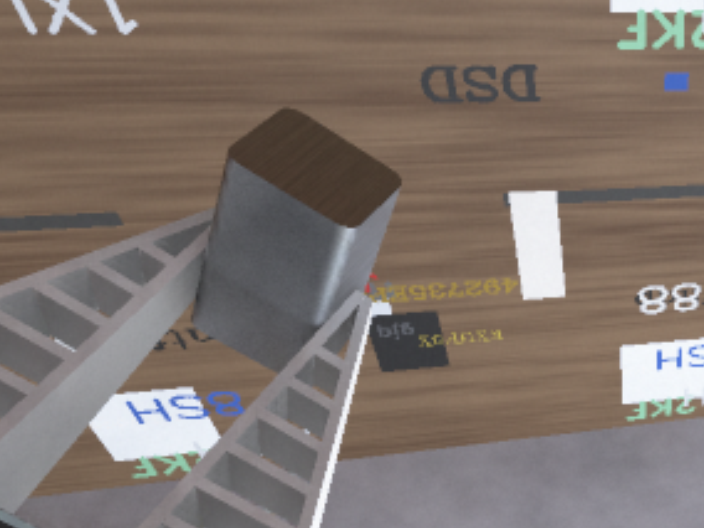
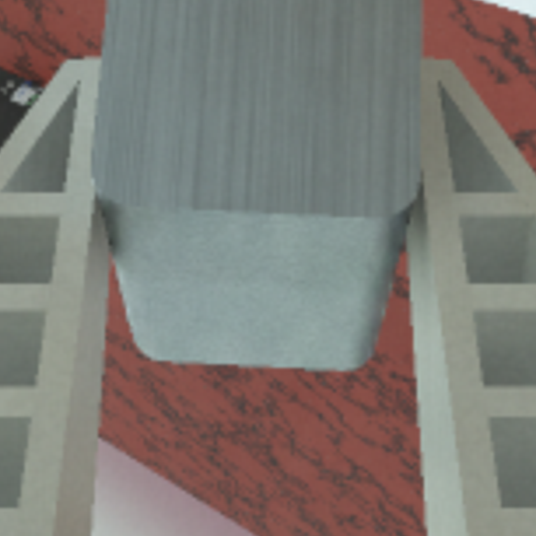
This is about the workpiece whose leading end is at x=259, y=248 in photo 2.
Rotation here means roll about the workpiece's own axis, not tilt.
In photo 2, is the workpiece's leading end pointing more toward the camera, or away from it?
away

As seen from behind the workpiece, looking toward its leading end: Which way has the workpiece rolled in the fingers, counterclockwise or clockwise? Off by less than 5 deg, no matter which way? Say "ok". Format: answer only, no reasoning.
ok

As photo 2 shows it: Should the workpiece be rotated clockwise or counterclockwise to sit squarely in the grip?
counterclockwise
